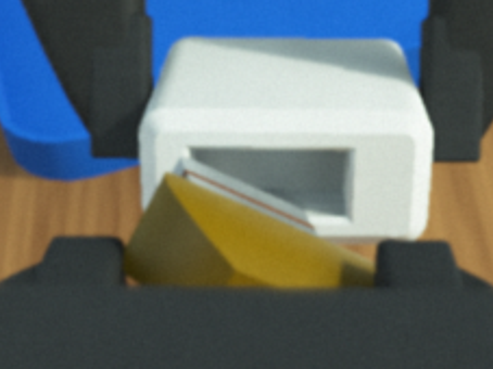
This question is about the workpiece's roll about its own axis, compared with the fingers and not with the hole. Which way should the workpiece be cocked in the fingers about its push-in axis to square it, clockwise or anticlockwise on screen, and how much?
anticlockwise, 29.1°
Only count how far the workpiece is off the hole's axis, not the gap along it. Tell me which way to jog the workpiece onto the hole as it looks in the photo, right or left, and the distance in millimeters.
Right, 5.6 millimeters
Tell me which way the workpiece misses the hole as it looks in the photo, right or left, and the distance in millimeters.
Left, 5.6 millimeters
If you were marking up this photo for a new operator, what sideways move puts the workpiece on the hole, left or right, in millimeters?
Right, 5.6 mm
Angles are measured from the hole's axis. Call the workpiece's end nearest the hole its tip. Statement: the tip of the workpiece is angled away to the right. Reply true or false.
false
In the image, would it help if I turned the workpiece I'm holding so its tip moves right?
Yes
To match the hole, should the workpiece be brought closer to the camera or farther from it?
Closer
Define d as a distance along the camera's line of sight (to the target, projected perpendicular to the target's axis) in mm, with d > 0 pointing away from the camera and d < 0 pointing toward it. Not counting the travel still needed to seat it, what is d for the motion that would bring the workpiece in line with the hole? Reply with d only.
-1.6
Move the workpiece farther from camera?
No
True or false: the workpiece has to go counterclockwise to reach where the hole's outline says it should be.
True.
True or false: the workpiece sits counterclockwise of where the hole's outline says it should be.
False.
